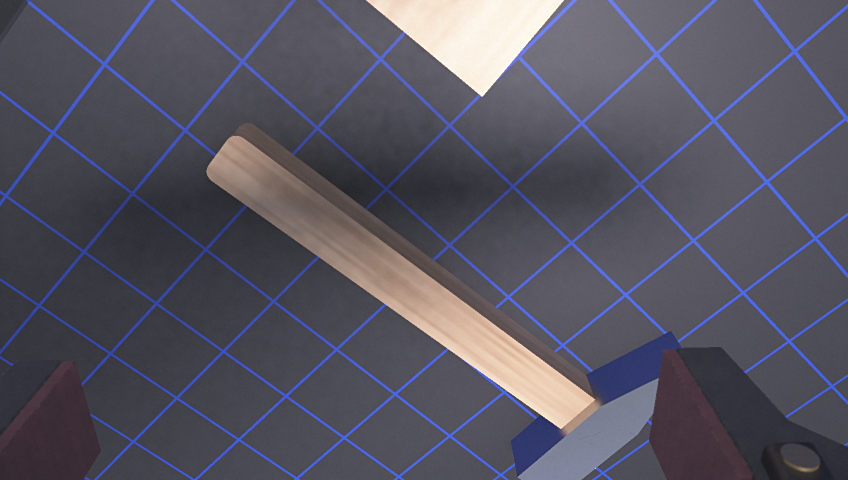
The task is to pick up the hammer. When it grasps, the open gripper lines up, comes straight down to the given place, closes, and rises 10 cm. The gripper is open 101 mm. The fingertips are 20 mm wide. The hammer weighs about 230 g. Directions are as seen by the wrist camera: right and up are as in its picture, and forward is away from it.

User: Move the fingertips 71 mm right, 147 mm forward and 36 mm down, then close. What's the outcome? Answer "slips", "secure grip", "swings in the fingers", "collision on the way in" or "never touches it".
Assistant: secure grip
